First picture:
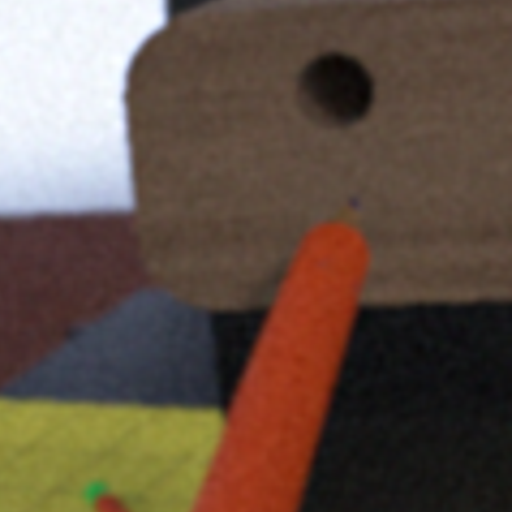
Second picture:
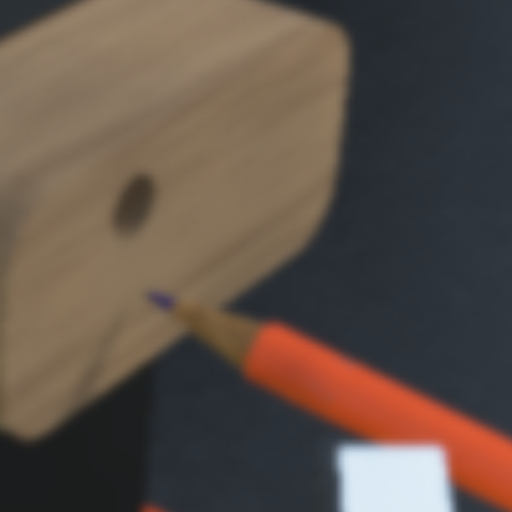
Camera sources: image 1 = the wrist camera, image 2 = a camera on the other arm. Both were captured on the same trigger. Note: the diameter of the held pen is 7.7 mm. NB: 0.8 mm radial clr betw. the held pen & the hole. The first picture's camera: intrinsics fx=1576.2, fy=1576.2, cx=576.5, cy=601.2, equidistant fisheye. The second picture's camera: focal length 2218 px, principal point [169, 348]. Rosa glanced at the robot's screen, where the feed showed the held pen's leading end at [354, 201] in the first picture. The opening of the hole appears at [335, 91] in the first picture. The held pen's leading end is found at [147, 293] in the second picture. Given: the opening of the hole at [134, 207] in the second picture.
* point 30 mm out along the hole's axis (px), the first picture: [280, 141]
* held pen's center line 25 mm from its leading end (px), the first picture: [324, 281]
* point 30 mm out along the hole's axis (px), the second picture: [332, 287]
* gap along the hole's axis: 1.9 mm
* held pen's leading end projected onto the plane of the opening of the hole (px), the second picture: [135, 288]
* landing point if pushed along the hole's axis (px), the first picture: [356, 198]

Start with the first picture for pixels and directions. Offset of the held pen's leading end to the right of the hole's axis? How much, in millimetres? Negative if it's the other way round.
+2.0

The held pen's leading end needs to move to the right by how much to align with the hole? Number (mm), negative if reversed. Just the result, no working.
-2.0

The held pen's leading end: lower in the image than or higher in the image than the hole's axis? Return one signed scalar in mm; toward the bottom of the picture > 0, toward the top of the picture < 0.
+13.0

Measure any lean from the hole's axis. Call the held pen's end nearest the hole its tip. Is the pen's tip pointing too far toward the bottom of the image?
No

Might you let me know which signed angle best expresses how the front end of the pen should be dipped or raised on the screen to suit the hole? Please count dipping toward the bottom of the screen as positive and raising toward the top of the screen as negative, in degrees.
+5.8°
